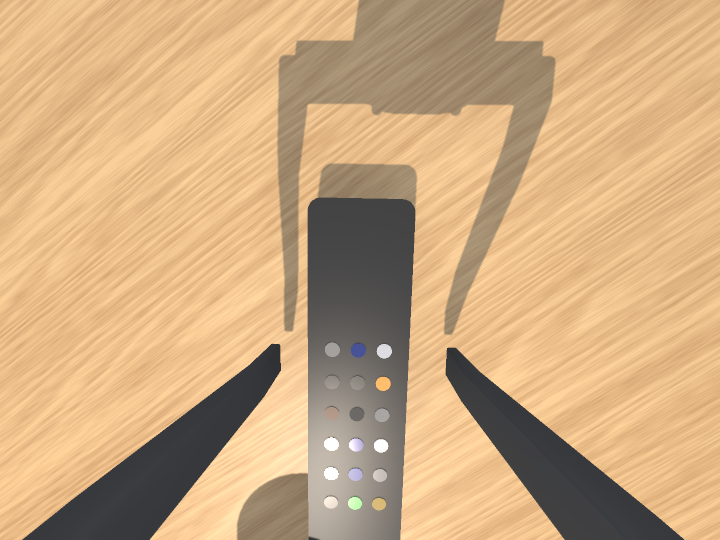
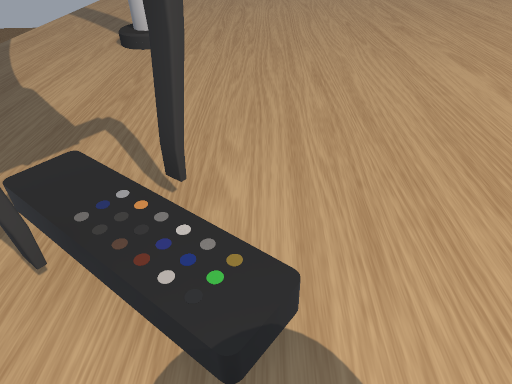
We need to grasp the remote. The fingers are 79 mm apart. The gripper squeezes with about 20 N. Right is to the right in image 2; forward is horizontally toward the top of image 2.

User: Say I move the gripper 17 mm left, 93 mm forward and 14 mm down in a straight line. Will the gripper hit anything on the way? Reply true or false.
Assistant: true
